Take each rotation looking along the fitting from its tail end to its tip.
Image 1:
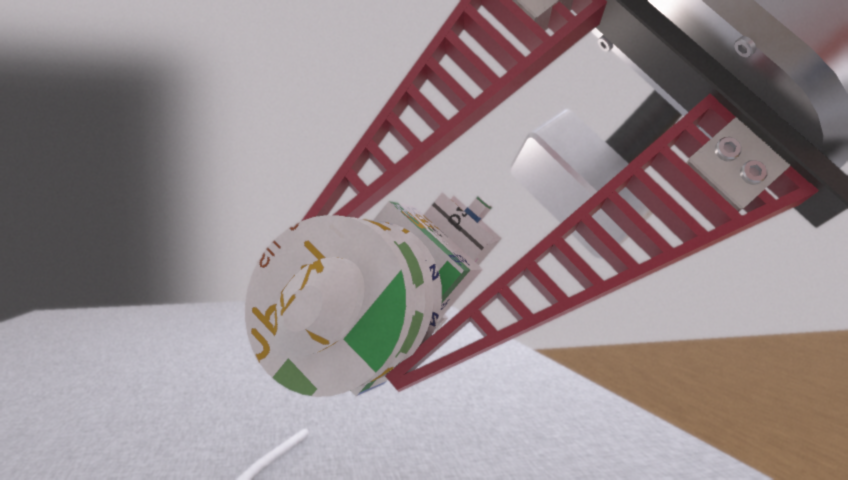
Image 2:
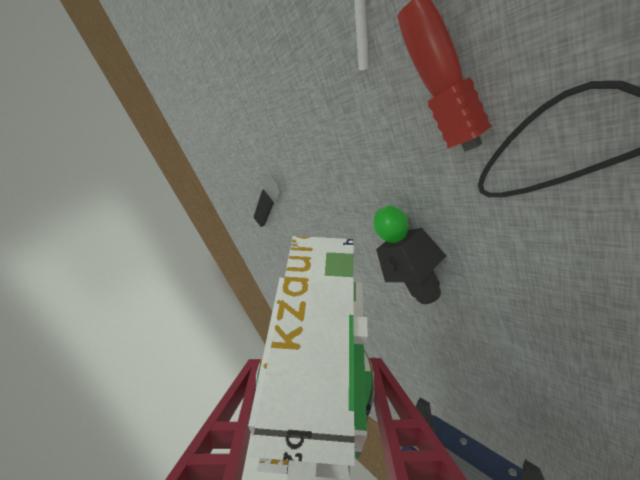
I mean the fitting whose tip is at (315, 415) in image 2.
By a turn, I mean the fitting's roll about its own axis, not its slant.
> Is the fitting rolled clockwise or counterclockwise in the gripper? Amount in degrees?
clockwise, 5°
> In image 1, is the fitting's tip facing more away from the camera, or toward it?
toward
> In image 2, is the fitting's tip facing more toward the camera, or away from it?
away
